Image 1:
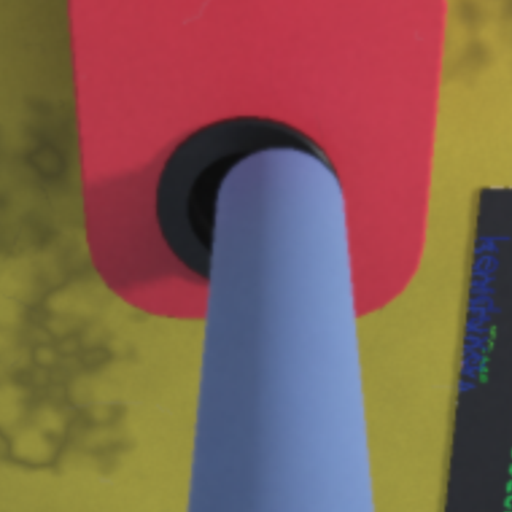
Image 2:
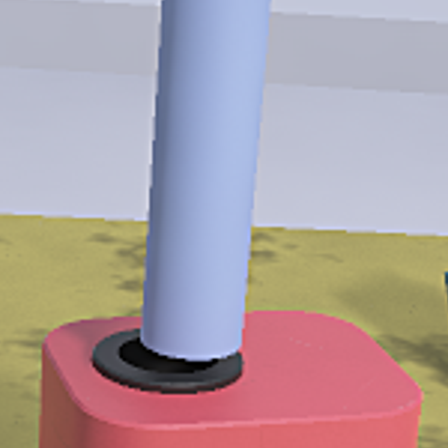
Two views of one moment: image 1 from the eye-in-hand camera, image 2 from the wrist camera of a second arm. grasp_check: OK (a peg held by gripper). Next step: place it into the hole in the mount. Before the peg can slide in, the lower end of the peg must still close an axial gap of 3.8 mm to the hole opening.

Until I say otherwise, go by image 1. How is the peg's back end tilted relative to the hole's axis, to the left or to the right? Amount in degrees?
0°
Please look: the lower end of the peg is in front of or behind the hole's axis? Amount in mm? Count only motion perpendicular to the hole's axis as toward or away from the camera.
in front, 2.3 mm
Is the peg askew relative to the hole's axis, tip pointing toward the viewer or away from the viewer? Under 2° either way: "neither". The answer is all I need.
neither
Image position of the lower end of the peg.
(280, 207)
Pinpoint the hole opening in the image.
(249, 209)
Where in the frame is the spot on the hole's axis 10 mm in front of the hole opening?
(247, 247)
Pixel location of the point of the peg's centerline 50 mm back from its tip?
(280, 462)
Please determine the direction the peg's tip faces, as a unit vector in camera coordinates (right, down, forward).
[0.00, -0.56, 0.83]
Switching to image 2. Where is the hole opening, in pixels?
(168, 354)
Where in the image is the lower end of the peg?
(190, 340)
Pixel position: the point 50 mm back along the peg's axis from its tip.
(215, 15)
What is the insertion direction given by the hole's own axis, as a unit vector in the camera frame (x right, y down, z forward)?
[-0.03, 0.92, 0.38]
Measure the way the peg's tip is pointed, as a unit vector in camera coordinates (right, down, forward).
[-0.03, 0.92, 0.38]
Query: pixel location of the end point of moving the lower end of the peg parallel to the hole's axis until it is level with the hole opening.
(189, 363)
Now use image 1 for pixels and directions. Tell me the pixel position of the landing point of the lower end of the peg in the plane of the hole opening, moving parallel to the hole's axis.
(280, 194)
